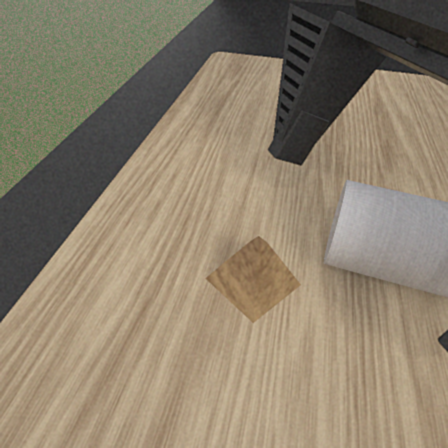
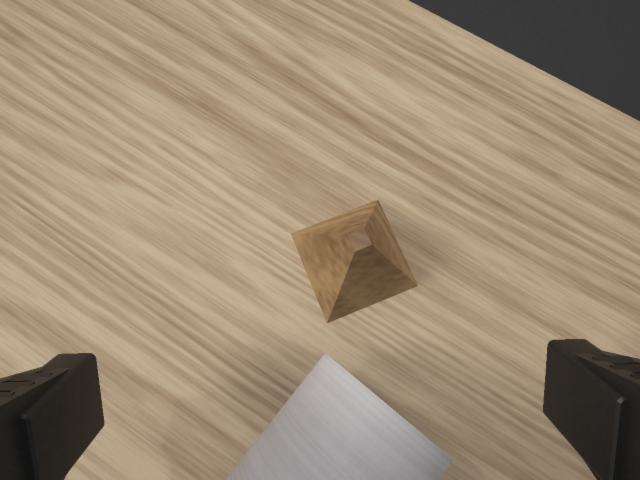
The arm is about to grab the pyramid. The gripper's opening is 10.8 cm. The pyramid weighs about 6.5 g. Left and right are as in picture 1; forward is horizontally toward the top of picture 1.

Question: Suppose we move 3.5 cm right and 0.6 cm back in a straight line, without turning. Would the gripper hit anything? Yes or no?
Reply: No
